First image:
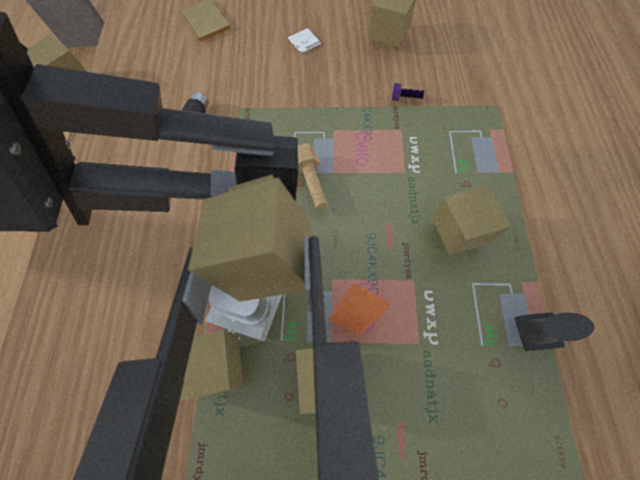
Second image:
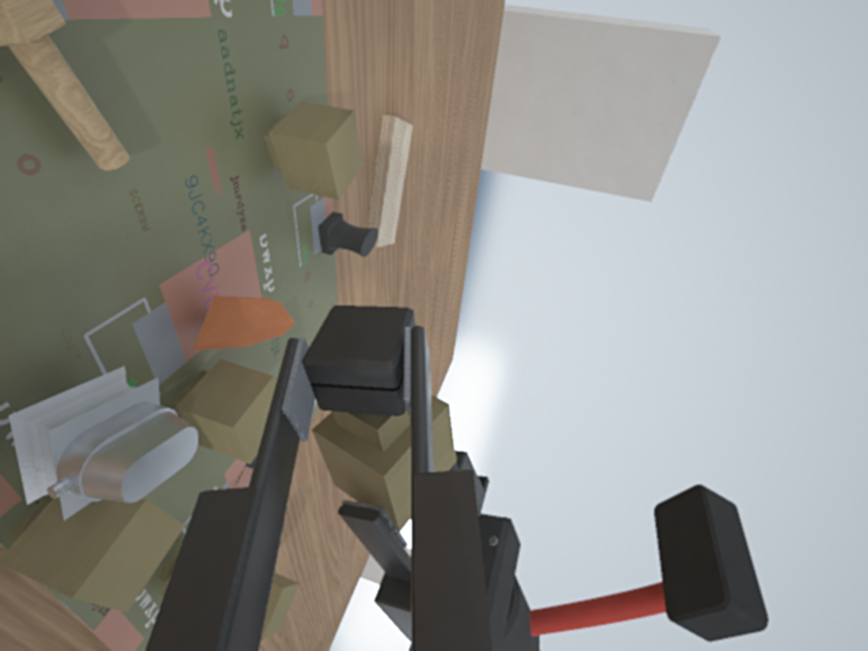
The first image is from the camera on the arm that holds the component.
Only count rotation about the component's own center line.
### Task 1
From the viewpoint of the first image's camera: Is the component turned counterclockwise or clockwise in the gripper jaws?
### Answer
counterclockwise
